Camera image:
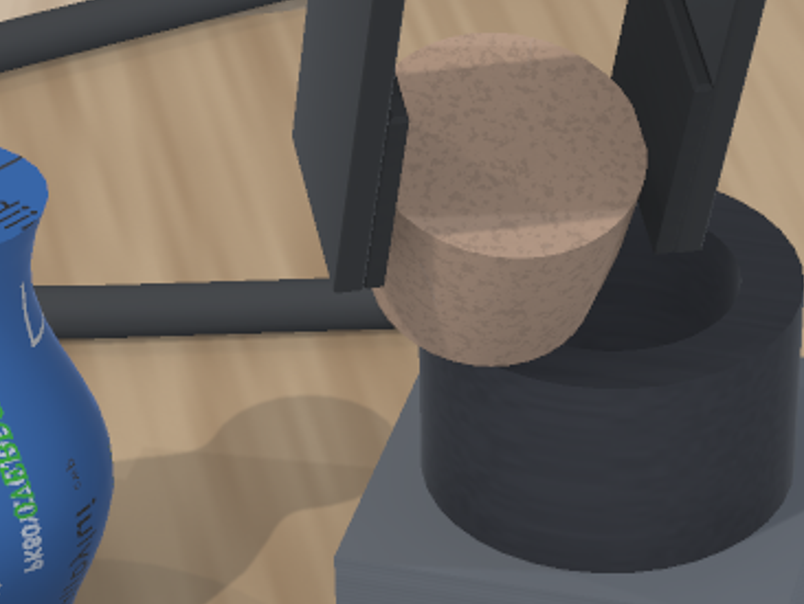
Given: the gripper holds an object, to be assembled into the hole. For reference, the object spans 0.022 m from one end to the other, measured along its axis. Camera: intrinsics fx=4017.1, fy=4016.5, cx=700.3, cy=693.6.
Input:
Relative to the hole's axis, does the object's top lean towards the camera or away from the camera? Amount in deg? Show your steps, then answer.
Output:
If it were straight, the object would be seen about 56° from end-on
It's seen about 38° from end-on
Its top leans 56 - 38 = 18° towards the camera, so its lower end points away from the camera
=> towards, 18°
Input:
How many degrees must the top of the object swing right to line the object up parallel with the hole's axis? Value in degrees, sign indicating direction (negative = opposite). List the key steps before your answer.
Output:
Lower end at (481, 274)
20 mm back along its center line: (503, 156)
If it were straight, that would be at (480, 112)
The difference has a component of 23.8 px right
At about 9.74 px/mm, that's 23.8 / 9.74 = 2.4 mm
Its top leans asin(2.4 / 20) = 7° that way, so its lower end points left
=> -7
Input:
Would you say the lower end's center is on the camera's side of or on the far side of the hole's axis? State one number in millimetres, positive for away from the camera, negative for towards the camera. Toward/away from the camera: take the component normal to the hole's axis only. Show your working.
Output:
Lower end at (481, 274), hole at (611, 276)
Gap along the axis ≈ 6.1 mm
Pushed straight in, it lands at (482, 321)
Its miss has a component of 47.0 px towards the camera
Scale that way ≈ 5.23 px/mm
Offset = 47.0 / 5.23 = 9.0 mm
=> -9.0
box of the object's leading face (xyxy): [369, 184, 592, 366]
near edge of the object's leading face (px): (475, 365)
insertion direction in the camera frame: [-0.03, 0.77, 0.64]
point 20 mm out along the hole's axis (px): (613, 119)
